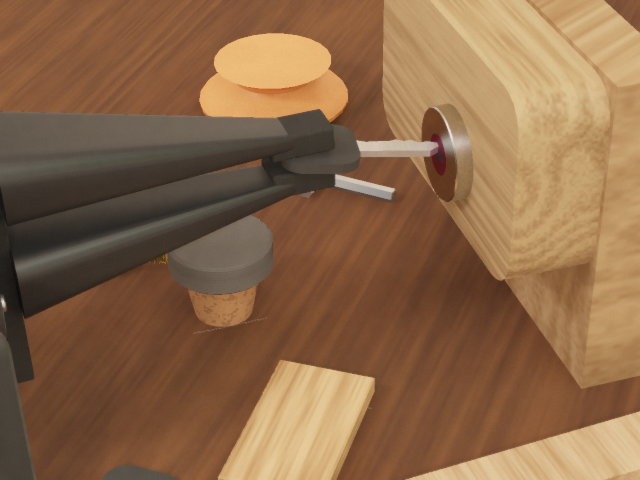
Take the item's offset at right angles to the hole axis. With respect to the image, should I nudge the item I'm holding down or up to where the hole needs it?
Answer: down
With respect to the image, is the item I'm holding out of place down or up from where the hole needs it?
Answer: up
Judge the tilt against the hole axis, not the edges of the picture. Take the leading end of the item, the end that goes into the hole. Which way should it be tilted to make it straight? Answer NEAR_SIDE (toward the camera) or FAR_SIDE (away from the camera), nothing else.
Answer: FAR_SIDE
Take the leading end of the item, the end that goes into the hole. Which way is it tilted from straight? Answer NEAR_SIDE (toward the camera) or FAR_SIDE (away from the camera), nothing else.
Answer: NEAR_SIDE
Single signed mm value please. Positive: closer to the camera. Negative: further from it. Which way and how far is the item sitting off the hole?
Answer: 1.6
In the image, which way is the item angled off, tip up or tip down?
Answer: Tip down
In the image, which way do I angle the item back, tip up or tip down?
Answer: Tip up
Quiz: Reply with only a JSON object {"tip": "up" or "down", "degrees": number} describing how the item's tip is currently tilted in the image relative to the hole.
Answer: {"tip": "down", "degrees": 9}
